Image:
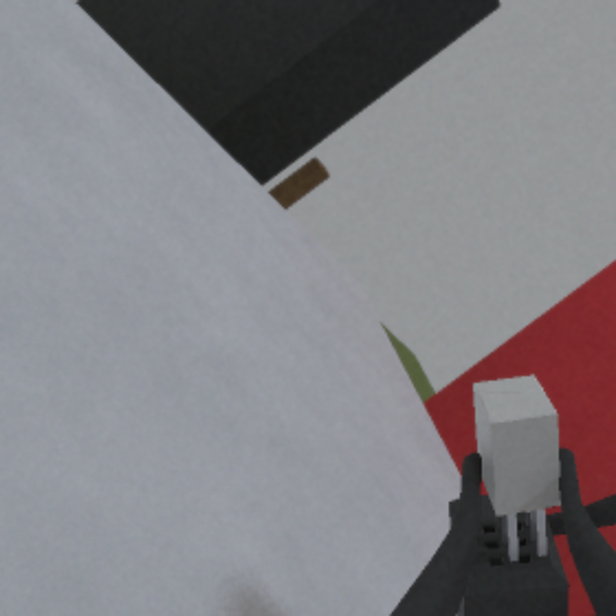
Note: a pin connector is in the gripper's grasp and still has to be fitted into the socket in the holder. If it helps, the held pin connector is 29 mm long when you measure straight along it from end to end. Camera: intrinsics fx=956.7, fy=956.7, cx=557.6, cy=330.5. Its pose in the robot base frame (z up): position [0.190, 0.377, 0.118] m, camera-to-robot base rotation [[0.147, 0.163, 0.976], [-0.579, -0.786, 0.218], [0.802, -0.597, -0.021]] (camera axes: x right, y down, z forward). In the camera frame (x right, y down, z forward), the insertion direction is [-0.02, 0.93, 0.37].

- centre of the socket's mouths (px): (506,543)
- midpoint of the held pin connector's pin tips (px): (521,540)
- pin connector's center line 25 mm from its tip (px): (514,415)
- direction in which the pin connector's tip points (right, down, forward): [0.03, 0.93, 0.36]
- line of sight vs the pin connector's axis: 56.5 deg
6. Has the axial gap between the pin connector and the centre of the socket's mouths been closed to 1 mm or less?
yes
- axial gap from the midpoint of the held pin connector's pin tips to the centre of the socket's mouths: 0.5 mm
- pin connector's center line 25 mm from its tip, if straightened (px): (522,416)
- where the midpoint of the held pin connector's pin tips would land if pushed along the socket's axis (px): (521,542)
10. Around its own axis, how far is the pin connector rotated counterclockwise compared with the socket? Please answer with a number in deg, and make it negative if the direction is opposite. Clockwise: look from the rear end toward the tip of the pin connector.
4.0
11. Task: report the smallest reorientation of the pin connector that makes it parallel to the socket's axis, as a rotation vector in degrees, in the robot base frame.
[3, 1, 1]
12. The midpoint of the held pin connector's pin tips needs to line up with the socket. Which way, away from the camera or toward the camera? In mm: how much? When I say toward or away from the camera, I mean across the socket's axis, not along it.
toward, 0.1 mm
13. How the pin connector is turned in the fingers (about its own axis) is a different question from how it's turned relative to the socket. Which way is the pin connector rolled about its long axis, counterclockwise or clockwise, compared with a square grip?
counterclockwise
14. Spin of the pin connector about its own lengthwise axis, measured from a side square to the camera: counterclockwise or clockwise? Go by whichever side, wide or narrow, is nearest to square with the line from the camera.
counterclockwise
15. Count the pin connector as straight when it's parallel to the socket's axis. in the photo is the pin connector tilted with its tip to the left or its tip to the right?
right
